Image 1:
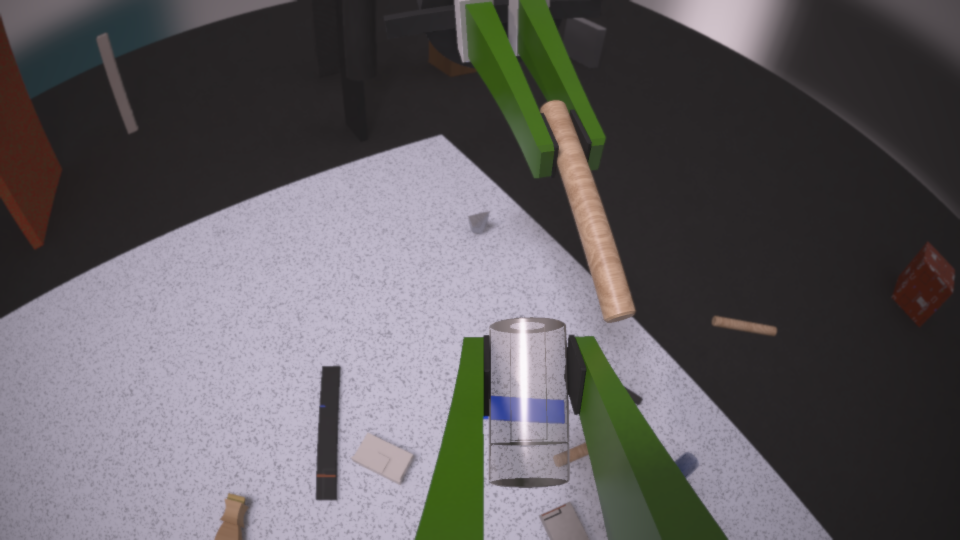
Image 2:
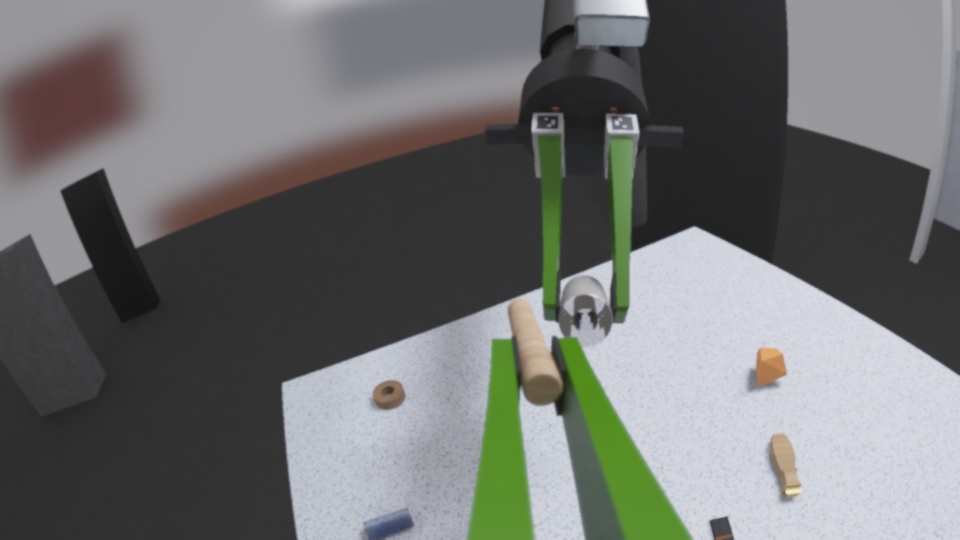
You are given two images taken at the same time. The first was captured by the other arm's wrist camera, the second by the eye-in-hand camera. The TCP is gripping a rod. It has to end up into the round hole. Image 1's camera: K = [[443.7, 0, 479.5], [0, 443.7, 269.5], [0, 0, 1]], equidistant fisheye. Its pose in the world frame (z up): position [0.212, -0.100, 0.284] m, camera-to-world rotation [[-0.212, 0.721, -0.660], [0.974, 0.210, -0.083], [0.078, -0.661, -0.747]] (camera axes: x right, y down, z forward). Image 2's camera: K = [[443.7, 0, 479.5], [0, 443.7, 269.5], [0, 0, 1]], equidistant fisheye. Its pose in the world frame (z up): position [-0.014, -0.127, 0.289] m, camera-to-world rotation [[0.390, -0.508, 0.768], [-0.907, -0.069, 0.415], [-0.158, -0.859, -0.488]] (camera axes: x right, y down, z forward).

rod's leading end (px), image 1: [620, 318]
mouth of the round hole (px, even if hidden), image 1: [527, 326]
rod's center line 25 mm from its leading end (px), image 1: [598, 244]
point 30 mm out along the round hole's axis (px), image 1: [524, 235]
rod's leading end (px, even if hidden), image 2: [519, 309]
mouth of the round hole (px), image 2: [585, 321]
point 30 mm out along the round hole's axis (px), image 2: [587, 343]
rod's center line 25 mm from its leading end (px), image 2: [524, 326]
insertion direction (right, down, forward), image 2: [0.21, -0.16, 0.97]
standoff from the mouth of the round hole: 1.0 mm
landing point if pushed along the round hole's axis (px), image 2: [519, 309]
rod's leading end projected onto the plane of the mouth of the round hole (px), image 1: [620, 321]
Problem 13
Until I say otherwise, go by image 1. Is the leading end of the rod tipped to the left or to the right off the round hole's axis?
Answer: right
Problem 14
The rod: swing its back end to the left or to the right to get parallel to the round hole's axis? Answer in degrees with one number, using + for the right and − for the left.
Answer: 11
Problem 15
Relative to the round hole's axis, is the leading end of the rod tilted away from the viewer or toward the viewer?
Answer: away
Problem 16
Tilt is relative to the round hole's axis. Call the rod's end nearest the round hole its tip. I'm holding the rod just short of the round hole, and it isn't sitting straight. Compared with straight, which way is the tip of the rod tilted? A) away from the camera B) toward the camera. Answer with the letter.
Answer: A
